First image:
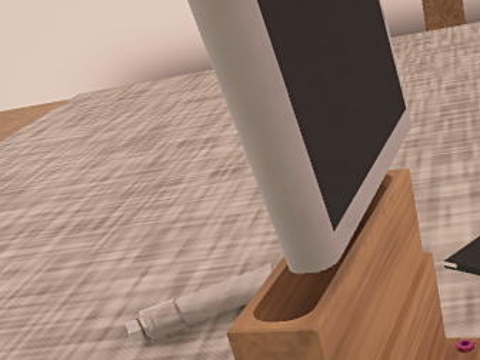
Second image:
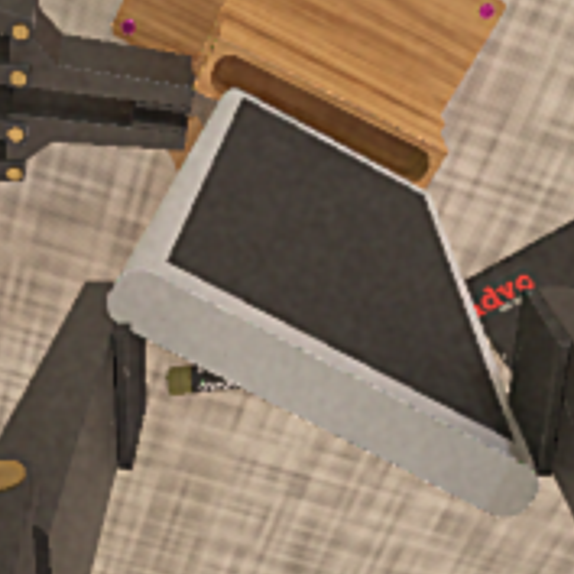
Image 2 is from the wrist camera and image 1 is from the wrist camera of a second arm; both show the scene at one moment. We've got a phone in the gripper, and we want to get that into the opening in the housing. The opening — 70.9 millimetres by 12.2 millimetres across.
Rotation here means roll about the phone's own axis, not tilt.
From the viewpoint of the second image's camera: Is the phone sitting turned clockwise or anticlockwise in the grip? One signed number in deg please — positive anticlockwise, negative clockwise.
-27

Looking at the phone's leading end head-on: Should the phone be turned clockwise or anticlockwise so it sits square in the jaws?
clockwise

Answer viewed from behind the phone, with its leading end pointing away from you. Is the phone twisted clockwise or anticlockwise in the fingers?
clockwise

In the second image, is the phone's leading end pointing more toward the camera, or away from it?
away

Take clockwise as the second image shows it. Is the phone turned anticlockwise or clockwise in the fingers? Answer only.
clockwise
